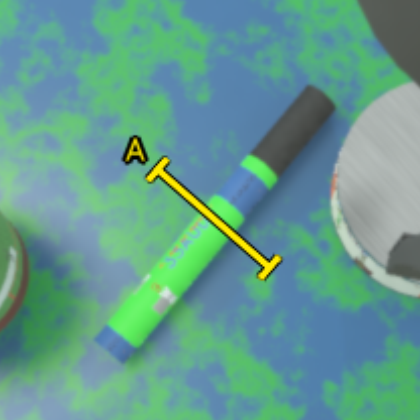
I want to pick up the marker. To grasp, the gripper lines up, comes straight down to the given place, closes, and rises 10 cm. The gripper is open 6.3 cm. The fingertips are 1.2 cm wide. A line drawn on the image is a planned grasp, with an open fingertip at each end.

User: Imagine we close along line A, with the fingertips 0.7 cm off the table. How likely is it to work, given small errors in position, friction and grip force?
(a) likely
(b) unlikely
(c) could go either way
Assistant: a
